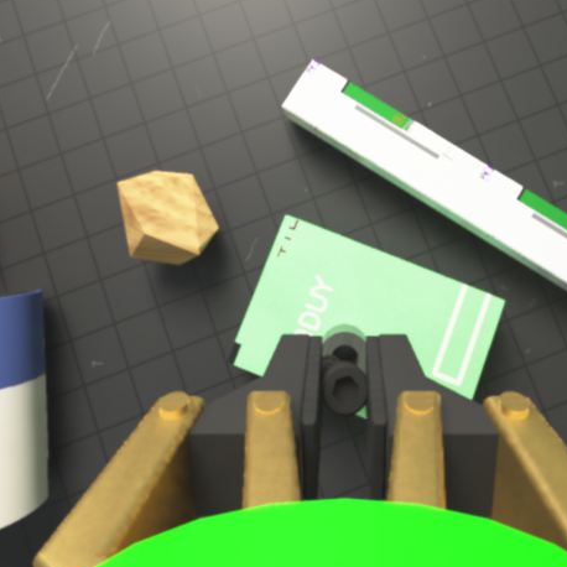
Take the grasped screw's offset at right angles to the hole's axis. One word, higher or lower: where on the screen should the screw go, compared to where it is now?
lower
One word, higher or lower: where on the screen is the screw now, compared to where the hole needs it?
higher
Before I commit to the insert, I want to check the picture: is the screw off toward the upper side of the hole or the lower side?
It's off toward the upper side in the picture.
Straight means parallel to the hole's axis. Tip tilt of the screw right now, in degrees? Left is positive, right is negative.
+8°
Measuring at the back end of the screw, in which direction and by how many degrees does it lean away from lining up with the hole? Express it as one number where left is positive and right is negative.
-8°
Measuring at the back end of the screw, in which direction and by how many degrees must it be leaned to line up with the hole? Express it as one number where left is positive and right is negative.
+8°
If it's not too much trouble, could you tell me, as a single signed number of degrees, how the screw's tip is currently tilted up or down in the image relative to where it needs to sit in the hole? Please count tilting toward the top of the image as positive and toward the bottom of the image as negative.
-6°
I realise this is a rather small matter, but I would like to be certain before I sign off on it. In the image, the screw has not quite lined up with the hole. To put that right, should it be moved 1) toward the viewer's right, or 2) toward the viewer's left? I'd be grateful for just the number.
1
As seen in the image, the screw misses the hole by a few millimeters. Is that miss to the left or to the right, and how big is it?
To the left, 4 mm
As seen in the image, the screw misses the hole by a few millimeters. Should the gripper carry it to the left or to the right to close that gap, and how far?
To the right, 4 mm
